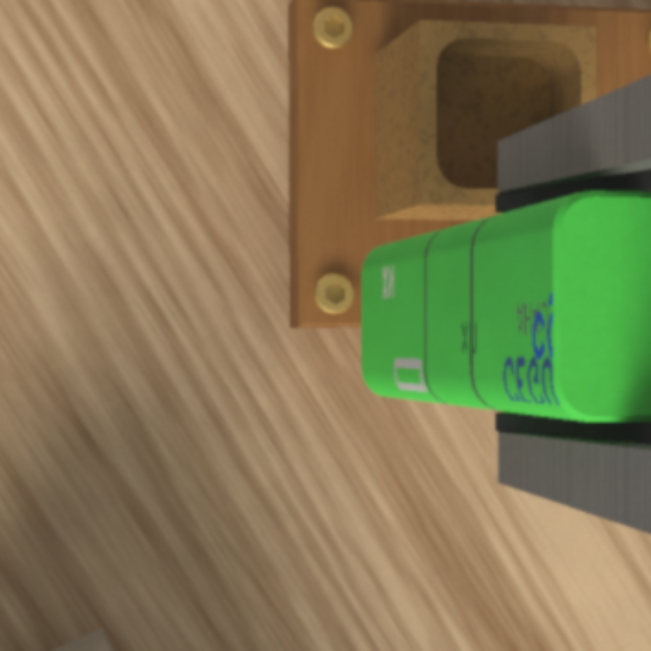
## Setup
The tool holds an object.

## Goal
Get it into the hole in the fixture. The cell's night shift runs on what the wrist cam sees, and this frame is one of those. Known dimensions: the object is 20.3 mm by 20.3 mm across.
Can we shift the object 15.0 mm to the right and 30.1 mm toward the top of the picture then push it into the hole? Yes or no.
Yes. It's already straight, so go ahead.
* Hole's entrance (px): [509, 114]
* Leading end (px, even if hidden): [435, 320]
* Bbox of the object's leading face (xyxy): [364, 248, 504, 393]
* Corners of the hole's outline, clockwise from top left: [436, 36], [580, 42], [581, 190], [436, 188]
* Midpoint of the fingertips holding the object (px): [542, 312]
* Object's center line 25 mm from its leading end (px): [483, 318]
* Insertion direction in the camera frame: [-0.25, -0.01, 0.97]
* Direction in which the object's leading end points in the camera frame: [-0.26, 0.00, 0.96]
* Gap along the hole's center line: 17.6 mm
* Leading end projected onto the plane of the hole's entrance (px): [408, 321]
